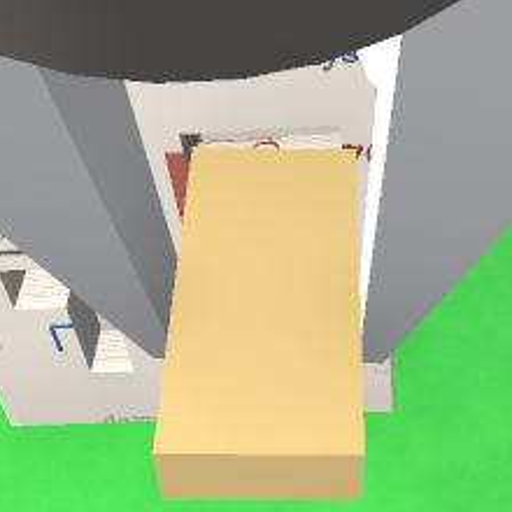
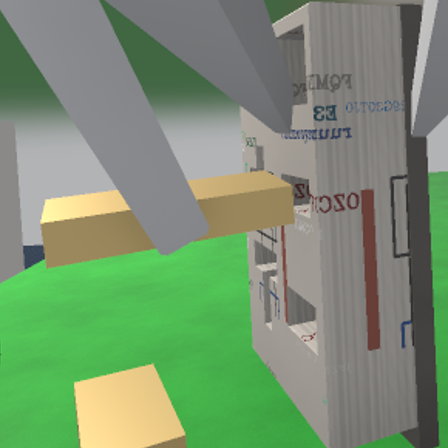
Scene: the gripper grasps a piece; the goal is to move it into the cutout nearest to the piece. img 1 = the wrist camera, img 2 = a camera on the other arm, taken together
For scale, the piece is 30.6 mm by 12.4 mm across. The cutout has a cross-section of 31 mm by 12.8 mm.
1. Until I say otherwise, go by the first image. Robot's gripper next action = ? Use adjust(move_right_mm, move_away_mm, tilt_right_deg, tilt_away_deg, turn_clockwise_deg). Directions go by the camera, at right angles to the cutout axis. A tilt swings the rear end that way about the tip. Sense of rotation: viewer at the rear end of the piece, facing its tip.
adjust(-2.6, 1.2, -1, -3, -6)

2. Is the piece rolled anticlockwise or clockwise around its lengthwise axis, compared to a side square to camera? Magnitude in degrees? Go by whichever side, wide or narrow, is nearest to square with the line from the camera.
3° anticlockwise
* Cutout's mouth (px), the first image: (263,156)
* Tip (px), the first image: (275,174)
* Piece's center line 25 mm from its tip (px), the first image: (270,267)
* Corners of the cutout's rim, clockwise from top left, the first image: (179,134), (339,124), (344,178), (191,187)
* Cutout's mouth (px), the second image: (294,194)
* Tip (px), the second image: (278,195)
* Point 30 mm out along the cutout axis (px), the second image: (206,203)
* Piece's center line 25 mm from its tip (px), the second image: (203,206)
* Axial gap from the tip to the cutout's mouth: 6.6 mm
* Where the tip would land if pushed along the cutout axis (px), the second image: (297,193)
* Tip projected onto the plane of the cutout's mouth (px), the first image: (276,153)

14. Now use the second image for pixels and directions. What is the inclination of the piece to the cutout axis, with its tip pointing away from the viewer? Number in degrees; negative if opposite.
0

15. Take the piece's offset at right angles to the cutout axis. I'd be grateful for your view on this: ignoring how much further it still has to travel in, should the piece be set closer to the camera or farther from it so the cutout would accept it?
farther

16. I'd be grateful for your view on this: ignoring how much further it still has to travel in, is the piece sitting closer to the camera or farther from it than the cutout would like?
closer
